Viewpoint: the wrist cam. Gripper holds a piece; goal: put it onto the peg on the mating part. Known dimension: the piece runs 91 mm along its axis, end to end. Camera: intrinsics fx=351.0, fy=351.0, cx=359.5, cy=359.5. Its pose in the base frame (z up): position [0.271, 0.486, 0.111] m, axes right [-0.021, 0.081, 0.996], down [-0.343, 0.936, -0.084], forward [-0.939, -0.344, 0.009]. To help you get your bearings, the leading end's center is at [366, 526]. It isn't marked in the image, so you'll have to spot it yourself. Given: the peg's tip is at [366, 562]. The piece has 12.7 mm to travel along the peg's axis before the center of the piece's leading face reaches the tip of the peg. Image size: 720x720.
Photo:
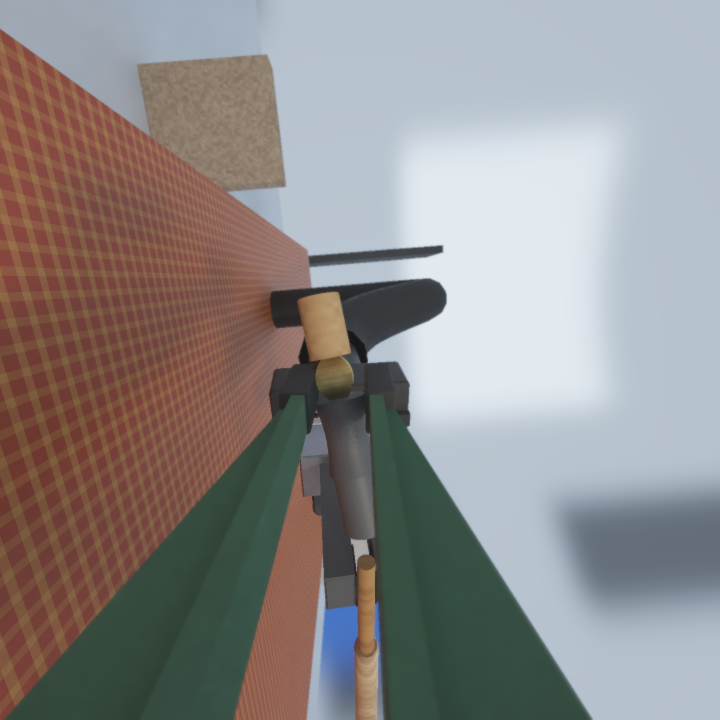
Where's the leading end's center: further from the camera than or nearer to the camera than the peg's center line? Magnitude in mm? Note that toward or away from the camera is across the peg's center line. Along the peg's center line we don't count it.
Further, 5.0 mm
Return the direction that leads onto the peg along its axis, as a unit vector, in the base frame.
[-0.64, 0.77, -0.07]
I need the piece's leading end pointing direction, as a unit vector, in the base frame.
[-0.40, 0.91, 0.12]
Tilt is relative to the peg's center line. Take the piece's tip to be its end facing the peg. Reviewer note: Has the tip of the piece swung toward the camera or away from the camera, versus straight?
The tip has swung 16° toward the camera.
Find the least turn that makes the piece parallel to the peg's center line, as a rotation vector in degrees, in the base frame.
[-9, -6, 16]
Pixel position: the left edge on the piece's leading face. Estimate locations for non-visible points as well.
[344, 531]
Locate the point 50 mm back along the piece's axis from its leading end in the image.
[340, 403]
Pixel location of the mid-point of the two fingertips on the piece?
[341, 382]
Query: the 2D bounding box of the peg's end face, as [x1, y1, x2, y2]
[357, 554, 375, 570]
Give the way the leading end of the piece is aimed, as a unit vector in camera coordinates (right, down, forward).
[0.20, 0.98, 0.06]
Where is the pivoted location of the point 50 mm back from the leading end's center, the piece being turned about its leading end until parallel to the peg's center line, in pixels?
[366, 413]
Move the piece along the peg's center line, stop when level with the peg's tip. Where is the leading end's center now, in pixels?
[366, 551]
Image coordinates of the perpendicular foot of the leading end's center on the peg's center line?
[366, 537]
